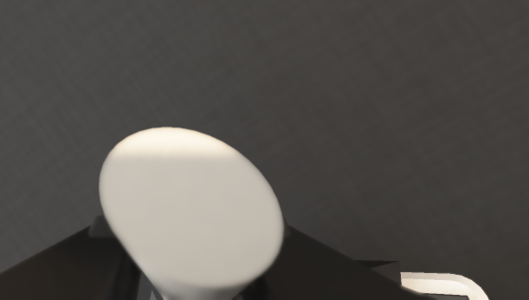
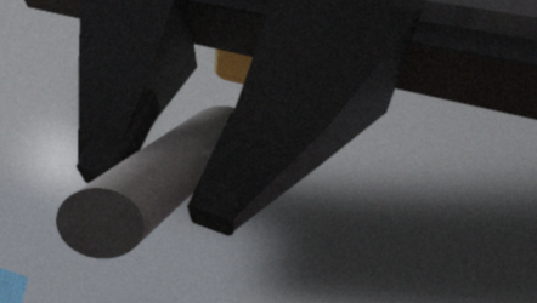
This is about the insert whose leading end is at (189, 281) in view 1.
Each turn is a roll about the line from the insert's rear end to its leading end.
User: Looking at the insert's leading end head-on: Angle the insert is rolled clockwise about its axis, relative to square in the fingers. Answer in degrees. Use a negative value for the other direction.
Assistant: -31
